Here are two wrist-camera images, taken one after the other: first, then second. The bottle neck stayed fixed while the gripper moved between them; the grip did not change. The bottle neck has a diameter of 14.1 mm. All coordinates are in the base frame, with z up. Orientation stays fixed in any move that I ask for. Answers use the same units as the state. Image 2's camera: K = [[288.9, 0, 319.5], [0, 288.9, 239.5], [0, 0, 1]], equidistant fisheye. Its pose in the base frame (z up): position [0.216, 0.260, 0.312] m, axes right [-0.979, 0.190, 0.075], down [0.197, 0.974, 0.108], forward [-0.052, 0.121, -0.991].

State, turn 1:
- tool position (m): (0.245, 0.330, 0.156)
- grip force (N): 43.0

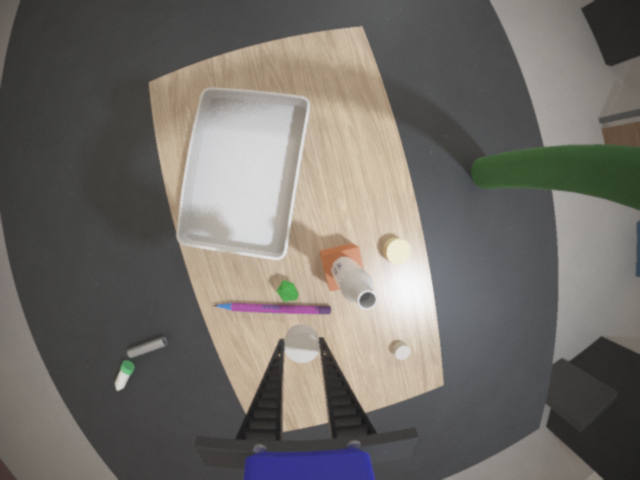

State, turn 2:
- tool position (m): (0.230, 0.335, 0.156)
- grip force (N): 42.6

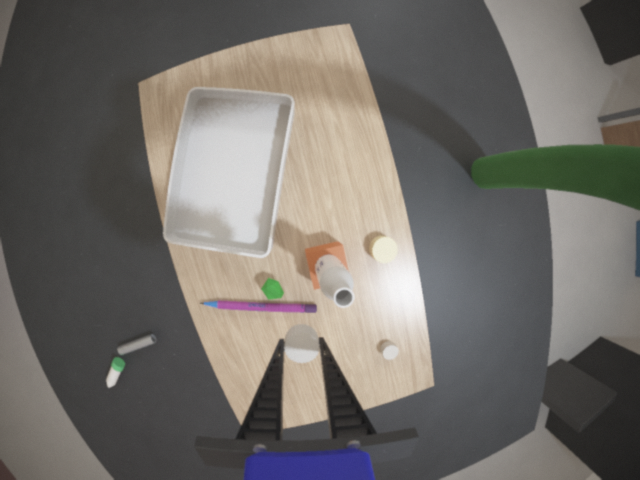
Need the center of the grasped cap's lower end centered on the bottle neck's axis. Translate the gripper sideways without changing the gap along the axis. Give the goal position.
(0.198, 0.321, 0.156)
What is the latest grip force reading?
42.6 N
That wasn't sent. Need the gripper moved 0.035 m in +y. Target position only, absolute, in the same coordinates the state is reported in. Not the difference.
(0.230, 0.370, 0.156)
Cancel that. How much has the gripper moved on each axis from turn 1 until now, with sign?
(-0.015, 0.005, 0.000)
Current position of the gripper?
(0.230, 0.335, 0.156)
